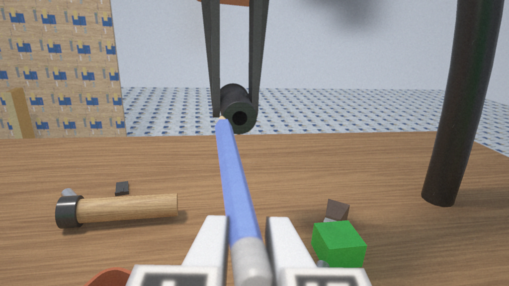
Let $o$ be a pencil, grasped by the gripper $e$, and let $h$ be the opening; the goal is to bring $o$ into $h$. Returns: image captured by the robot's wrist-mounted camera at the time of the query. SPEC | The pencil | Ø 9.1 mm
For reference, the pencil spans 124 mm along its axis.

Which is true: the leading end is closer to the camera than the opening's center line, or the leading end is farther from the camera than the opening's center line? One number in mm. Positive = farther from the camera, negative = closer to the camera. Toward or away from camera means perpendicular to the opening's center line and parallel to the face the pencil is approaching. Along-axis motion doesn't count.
-7.8
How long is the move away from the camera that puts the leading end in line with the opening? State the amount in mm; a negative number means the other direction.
+7.8
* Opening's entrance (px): (239, 118)
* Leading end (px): (221, 115)
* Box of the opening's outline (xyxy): [232, 111, 247, 125]
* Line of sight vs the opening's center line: 20°
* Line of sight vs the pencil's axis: 18°
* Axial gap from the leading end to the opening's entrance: 8.9 mm
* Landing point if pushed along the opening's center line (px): (220, 111)
